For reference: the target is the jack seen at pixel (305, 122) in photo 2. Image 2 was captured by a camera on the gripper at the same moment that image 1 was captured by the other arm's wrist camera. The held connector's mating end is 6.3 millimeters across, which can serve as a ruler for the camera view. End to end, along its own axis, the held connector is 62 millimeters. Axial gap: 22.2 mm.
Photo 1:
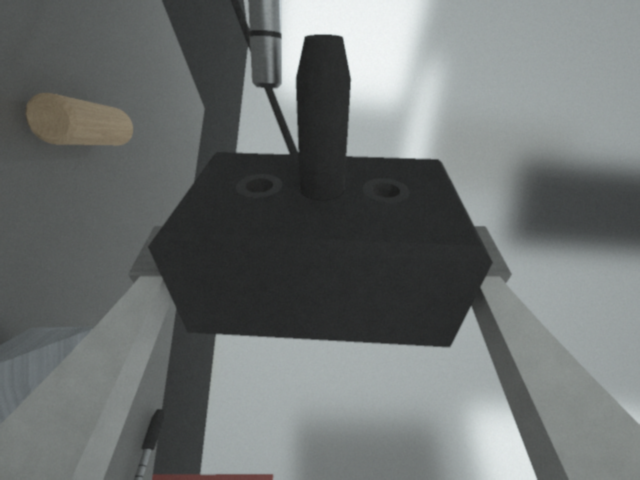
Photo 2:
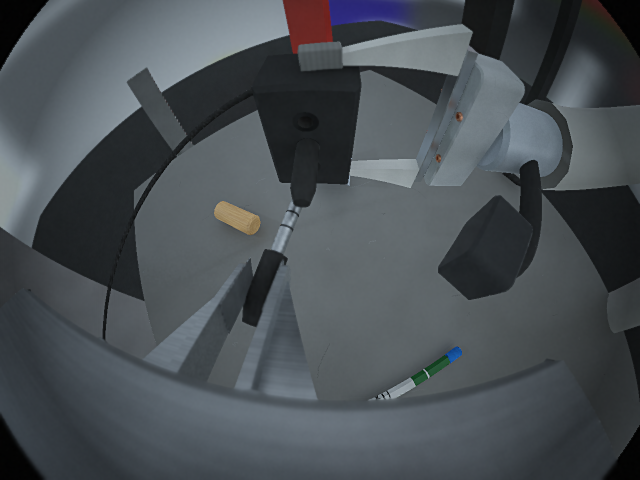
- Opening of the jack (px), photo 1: (385, 190)
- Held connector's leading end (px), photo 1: (267, 88)
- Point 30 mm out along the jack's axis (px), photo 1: (408, 51)
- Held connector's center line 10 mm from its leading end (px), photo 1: (265, 32)
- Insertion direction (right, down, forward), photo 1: [-0.01, 0.76, 0.65]
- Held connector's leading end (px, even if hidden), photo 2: (299, 197)
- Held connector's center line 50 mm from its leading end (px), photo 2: (259, 297)
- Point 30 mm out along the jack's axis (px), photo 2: (297, 177)
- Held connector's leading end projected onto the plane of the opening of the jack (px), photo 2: (303, 161)
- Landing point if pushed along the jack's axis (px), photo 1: (276, 179)

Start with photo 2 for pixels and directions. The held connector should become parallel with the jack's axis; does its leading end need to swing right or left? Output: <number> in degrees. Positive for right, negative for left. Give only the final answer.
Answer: -15.0

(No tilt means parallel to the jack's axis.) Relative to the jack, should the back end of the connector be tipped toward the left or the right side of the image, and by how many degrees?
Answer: Toward the right side, 15.0 degrees

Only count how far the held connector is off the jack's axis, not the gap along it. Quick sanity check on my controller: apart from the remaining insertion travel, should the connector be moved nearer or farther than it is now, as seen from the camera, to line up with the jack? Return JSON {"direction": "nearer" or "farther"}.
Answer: {"direction": "nearer"}

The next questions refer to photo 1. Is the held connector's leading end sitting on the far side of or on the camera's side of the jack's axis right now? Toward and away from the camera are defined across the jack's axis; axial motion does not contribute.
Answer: Far side

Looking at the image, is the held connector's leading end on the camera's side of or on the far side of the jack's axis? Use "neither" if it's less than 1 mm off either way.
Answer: Far side

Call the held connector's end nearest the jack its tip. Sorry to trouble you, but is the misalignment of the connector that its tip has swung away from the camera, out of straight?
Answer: No

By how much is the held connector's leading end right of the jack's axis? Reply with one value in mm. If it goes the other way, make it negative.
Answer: -28

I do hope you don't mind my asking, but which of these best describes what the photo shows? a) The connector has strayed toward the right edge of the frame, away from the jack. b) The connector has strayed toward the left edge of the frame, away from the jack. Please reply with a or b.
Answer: b
